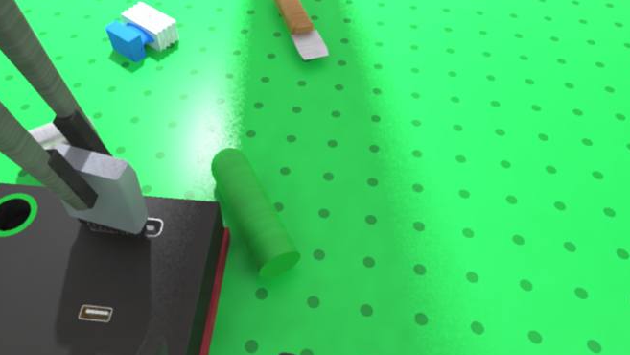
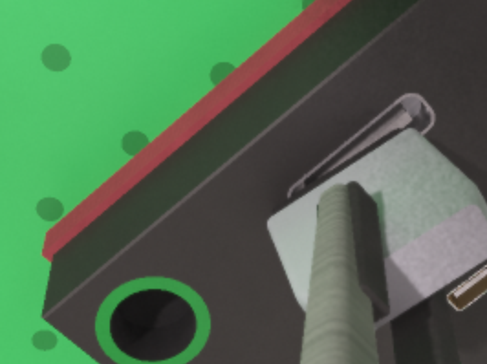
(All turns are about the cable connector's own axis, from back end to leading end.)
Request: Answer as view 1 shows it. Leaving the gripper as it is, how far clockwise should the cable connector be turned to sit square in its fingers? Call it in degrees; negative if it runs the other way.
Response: -9

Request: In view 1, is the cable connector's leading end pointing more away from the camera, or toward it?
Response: away
